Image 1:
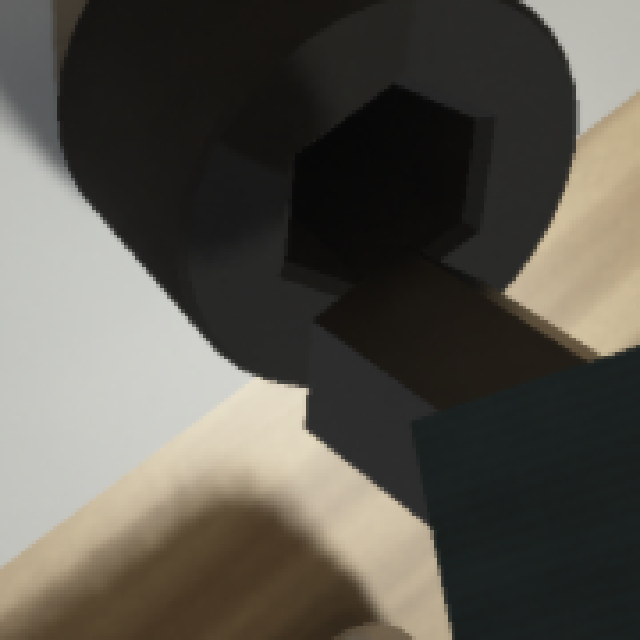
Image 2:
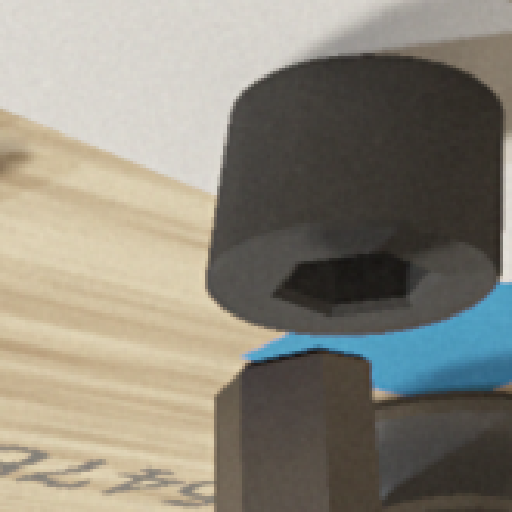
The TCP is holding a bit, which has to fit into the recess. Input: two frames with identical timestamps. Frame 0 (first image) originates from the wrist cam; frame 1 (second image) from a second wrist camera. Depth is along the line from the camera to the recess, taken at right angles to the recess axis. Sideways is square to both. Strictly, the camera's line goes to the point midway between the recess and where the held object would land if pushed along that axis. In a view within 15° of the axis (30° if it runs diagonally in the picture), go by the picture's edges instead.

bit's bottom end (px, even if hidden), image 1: (385, 347)
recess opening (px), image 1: (388, 195)
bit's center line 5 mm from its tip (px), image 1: (460, 400)
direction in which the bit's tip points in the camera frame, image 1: [-0.49, -0.36, 0.80]
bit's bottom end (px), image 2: (293, 369)
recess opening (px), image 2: (357, 285)
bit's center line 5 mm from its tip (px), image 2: (296, 450)
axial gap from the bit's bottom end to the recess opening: 6.6 mm
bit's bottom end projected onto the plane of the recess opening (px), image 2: (304, 269)
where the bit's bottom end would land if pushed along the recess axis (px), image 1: (306, 266)

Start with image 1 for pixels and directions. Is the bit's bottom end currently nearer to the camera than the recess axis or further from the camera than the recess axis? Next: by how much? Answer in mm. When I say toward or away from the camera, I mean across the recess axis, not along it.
0.5 mm nearer

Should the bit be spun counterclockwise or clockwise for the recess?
Counterclockwise

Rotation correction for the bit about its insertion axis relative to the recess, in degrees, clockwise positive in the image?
-3

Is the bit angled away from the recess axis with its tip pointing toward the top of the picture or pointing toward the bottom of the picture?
down

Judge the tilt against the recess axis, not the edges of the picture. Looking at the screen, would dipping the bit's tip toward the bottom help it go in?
No

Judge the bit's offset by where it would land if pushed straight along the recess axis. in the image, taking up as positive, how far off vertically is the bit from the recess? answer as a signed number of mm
-4.7 mm

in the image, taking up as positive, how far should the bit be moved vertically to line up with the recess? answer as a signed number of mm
+4.7 mm

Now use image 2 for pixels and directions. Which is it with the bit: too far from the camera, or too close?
Too close to the camera, 3.0 mm.

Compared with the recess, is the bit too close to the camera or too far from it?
Too close
